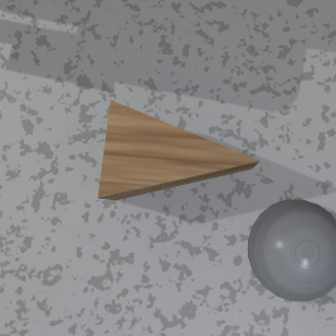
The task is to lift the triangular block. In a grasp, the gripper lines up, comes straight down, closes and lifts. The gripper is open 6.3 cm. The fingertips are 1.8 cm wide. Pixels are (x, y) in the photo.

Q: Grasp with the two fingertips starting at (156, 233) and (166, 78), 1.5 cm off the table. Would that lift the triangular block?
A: Yes.
